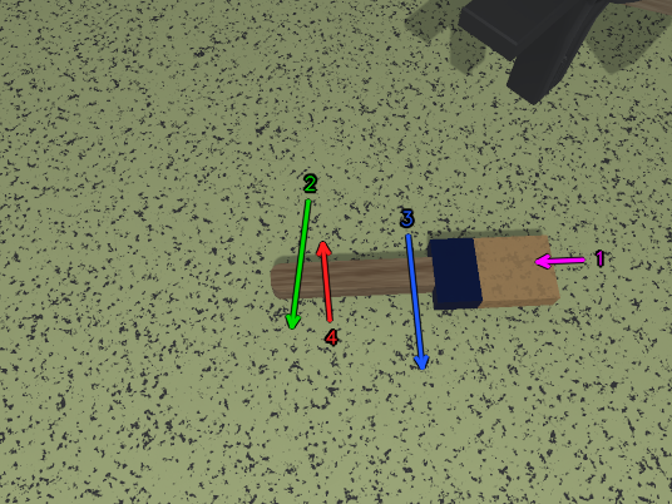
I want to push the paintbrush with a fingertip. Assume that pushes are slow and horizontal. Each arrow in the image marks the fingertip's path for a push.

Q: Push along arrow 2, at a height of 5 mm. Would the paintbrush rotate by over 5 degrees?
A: Yes
